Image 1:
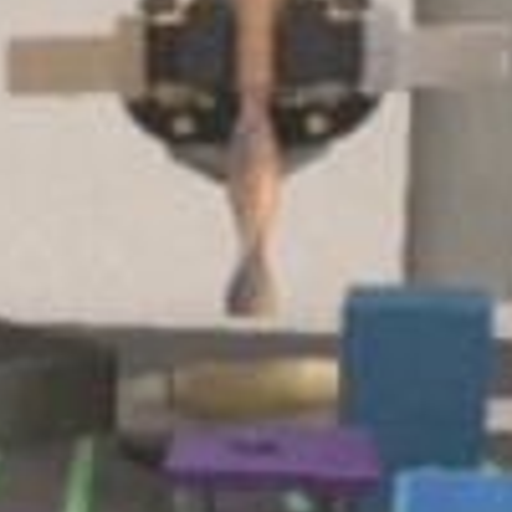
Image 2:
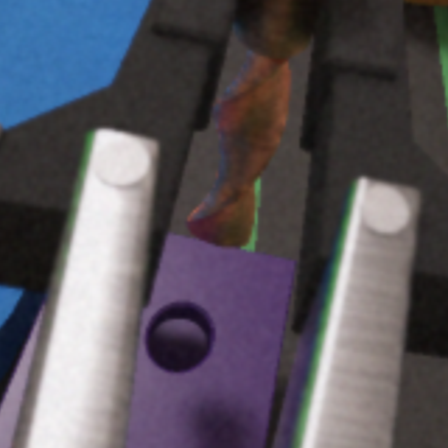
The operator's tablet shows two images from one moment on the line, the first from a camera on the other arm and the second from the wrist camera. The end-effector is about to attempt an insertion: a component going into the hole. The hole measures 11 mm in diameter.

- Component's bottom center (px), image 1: [250, 315]
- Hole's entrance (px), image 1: [255, 446]
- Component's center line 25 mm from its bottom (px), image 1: [252, 192]
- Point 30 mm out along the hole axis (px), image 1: [259, 306]
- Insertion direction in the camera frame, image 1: [0.01, 0.97, 0.25]
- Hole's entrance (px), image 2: [180, 336]
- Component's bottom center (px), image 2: [218, 231]
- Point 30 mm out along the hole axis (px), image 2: [205, 234]
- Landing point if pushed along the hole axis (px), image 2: [193, 326]
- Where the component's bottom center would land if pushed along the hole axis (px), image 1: [246, 448]

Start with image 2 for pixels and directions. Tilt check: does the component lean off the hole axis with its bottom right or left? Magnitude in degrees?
0°

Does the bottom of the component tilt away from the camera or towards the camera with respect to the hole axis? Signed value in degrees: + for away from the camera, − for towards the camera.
0

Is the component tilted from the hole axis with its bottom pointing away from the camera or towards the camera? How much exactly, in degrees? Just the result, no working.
0°

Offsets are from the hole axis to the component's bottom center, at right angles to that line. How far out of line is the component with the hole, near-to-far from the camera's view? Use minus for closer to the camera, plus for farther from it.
+2.0 mm

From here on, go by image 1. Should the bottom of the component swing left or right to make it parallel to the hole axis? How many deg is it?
0°
